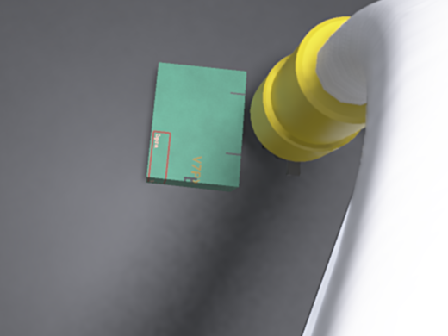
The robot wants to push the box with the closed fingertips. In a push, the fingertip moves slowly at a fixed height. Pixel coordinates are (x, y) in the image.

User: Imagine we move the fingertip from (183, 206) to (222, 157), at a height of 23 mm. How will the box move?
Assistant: It slides, and turns counterclockwise by about 25° (seen from above).
